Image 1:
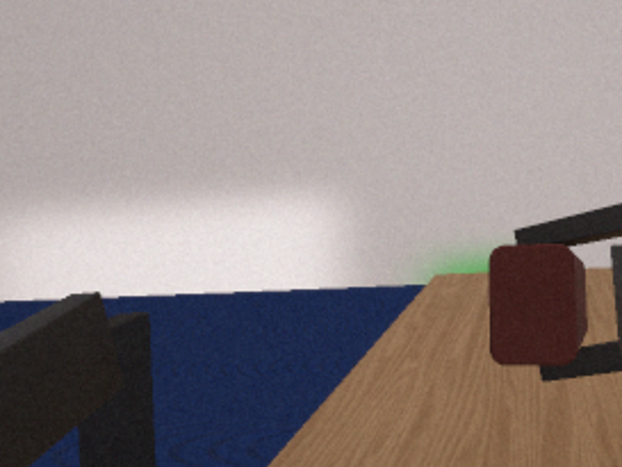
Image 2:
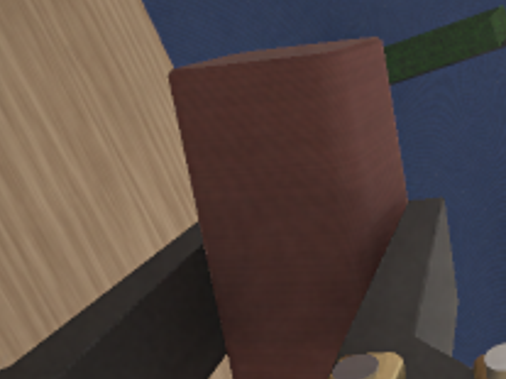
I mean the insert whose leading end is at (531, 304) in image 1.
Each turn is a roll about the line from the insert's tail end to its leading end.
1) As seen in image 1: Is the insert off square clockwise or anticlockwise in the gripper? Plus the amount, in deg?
clockwise, 9.7 degrees
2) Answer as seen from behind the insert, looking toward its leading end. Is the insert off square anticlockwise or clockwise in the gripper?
anticlockwise
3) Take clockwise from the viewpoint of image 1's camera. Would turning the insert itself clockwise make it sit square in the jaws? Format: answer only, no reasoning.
no
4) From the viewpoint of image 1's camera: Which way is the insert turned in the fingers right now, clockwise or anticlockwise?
clockwise
